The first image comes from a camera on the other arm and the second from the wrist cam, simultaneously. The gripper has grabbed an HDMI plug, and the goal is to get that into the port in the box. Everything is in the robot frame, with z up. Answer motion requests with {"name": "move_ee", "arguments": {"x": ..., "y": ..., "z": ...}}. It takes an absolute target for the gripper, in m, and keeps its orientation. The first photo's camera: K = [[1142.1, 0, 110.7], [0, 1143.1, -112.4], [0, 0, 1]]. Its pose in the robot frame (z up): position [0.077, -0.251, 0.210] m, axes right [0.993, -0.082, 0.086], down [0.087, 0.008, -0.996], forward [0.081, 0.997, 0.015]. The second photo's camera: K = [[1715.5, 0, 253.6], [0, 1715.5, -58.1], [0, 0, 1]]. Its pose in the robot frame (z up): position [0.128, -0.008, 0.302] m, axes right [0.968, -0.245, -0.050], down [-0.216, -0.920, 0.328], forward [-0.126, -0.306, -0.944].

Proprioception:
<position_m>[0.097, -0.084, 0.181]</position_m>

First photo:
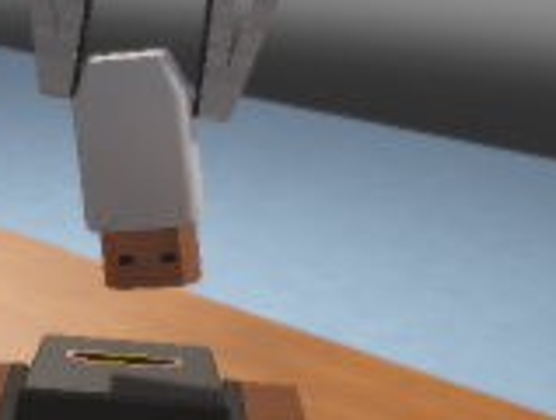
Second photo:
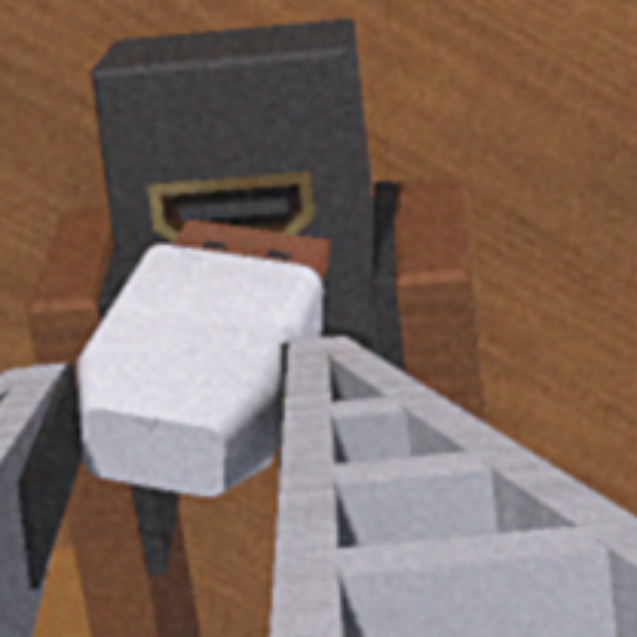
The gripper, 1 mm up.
{"name": "move_ee", "arguments": {"x": 0.097, "y": -0.084, "z": 0.182}}
